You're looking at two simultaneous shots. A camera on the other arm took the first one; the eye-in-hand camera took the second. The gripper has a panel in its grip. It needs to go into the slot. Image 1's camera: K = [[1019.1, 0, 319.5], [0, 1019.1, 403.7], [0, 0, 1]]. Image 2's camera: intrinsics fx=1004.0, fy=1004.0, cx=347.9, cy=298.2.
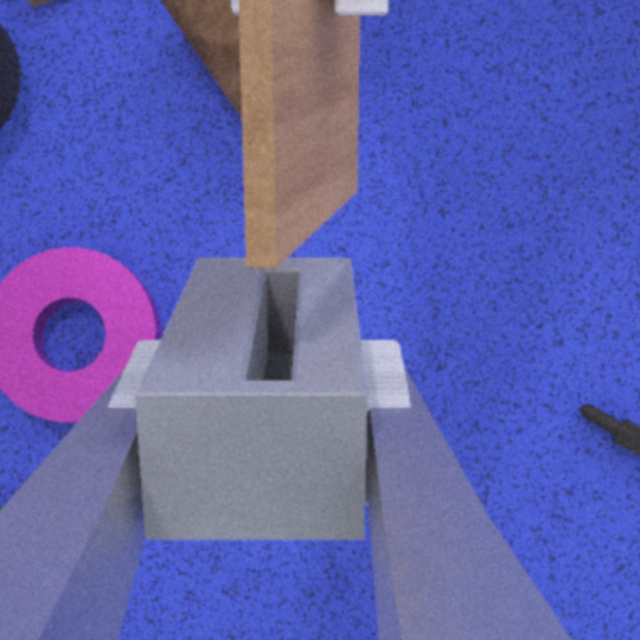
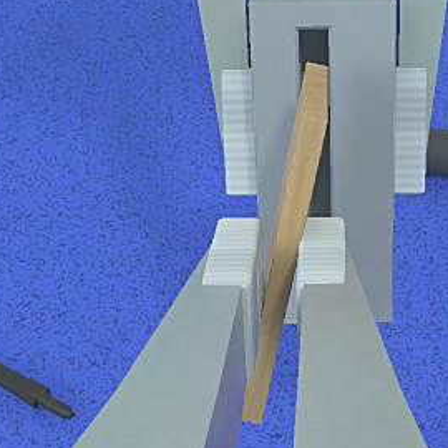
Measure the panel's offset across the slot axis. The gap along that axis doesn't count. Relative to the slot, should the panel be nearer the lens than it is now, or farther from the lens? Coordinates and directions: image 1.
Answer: Nearer
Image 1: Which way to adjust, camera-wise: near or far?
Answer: Near.
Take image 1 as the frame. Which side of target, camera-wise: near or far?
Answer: Far.
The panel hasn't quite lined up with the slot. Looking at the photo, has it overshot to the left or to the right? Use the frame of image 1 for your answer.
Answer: It has overshot to the right.
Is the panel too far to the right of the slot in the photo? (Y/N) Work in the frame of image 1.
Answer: Y
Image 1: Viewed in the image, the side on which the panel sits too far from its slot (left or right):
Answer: Right
